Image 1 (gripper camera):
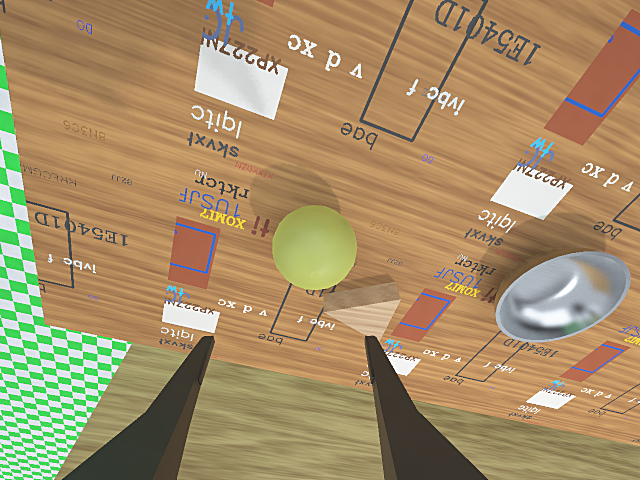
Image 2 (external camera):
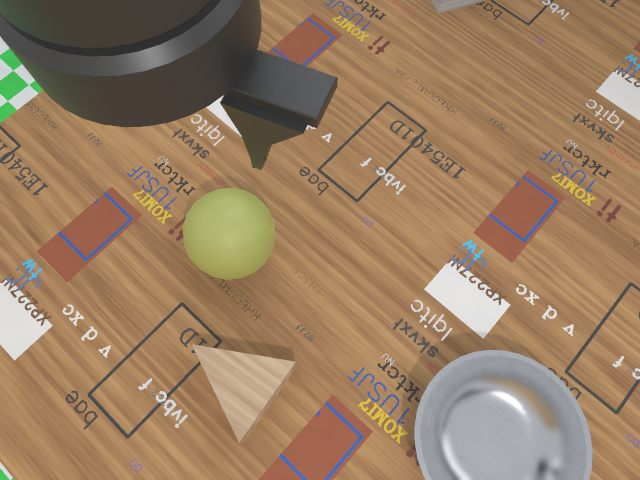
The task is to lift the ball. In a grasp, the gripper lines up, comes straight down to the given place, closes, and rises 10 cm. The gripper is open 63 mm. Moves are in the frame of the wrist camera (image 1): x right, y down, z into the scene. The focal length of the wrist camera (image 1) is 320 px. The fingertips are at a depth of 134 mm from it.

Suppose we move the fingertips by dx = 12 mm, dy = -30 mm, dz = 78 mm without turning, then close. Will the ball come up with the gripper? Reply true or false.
true
